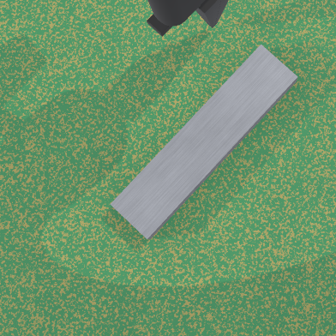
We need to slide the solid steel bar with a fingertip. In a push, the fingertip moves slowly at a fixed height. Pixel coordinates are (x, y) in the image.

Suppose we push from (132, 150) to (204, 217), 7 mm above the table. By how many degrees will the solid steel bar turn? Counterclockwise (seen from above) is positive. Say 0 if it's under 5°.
35
